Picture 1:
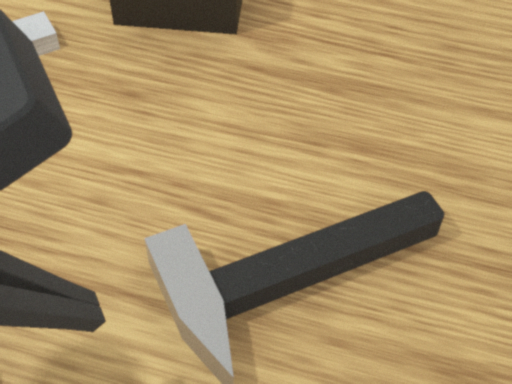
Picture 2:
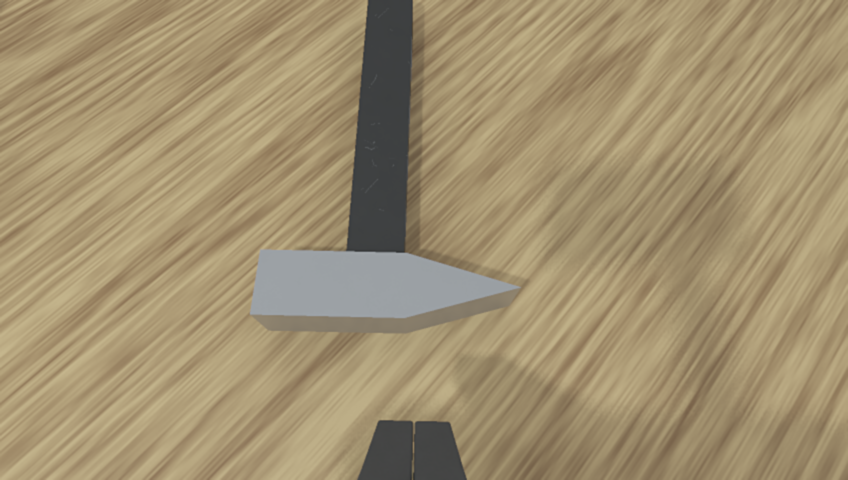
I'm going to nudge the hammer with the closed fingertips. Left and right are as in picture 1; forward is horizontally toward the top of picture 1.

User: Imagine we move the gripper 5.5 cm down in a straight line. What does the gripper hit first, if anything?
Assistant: Nothing
